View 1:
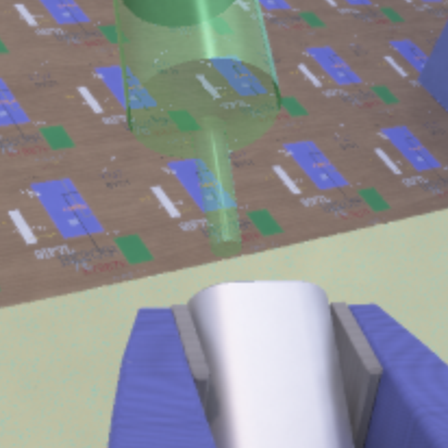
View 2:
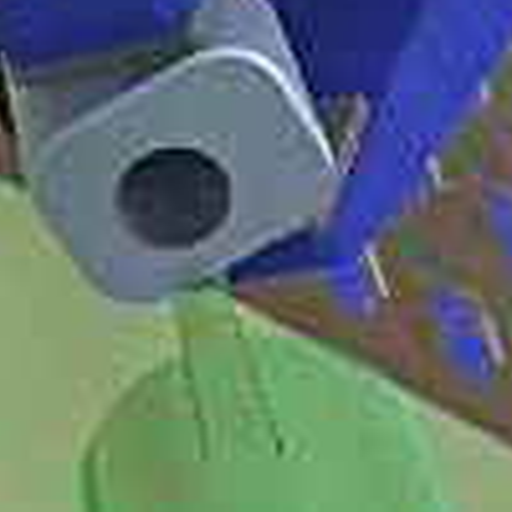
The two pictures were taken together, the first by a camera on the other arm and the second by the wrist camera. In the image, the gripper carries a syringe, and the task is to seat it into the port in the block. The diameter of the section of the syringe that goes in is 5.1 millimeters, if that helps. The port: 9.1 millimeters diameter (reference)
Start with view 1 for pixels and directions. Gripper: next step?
It's lined up and straight, so slide it straight in.
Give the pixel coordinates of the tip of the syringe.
(226, 249)
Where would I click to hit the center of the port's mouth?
(238, 329)
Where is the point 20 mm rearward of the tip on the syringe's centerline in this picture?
(207, 130)
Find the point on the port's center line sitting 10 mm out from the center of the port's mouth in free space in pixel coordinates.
(228, 261)
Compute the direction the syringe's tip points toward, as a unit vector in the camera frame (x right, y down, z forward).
[0.00, 0.82, -0.57]
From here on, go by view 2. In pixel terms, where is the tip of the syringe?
(196, 283)
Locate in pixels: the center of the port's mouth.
(173, 198)
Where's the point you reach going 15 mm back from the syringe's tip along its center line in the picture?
(230, 403)
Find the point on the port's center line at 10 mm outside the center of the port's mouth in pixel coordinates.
(192, 268)
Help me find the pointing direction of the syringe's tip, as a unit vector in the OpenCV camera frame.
[-0.01, -0.62, 0.78]
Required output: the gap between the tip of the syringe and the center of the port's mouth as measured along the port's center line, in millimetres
12.0
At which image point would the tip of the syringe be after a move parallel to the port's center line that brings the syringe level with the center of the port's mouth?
(173, 198)
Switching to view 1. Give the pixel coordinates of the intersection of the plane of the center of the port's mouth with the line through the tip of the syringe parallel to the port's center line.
(238, 329)
